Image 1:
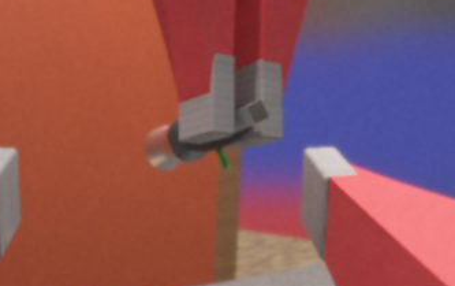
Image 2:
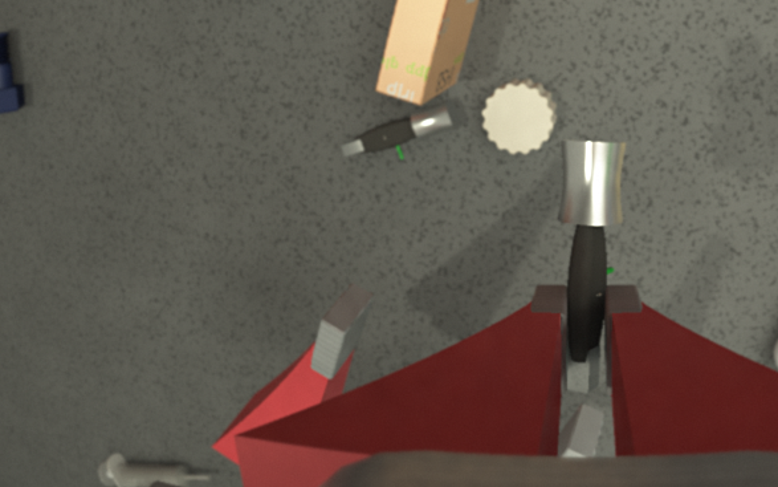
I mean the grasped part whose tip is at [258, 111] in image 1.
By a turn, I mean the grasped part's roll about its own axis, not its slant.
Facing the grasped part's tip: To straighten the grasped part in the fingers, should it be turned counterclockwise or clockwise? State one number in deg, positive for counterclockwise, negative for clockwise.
-27
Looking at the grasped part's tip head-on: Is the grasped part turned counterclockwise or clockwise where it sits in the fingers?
Counterclockwise
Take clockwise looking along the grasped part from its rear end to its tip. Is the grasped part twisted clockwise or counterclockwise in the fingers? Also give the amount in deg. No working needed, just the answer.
Clockwise, 27°
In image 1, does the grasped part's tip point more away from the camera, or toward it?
Toward
